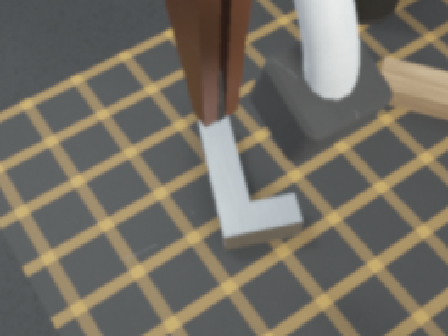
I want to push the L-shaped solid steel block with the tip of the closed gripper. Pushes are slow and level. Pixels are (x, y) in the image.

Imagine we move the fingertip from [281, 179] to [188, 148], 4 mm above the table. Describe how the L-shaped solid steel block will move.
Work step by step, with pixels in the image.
In the image, it goes mostly left.
The center of mass is at [238, 189].
The push's line passes above the center of mass.
Pushing left, above the center of mass, turns it counterclockwise.
Answer: It slides, and turns counterclockwise by about 35° (seen from above).
